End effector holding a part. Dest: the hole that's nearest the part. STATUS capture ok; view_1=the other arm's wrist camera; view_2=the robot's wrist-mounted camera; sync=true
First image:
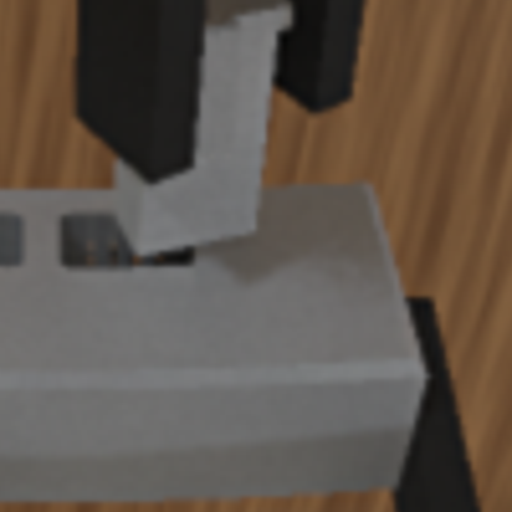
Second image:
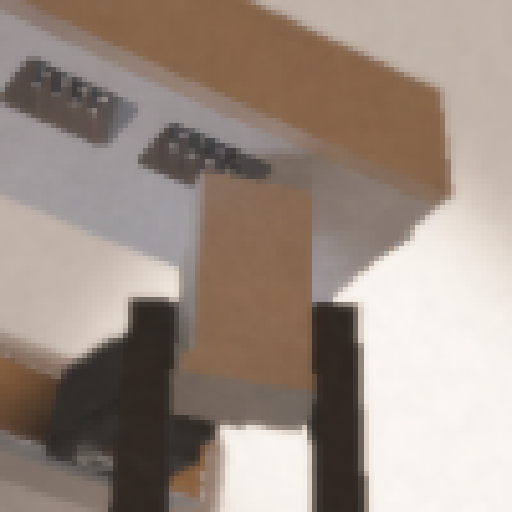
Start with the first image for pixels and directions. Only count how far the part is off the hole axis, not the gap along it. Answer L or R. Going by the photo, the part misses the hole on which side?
R

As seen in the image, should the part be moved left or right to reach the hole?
Left

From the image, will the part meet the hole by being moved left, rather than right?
Yes

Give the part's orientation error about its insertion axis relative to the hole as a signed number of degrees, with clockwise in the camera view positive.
-16°

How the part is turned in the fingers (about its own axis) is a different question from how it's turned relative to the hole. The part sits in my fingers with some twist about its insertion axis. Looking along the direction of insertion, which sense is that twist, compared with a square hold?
Clockwise

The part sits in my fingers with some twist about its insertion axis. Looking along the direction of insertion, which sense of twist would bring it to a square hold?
Counterclockwise
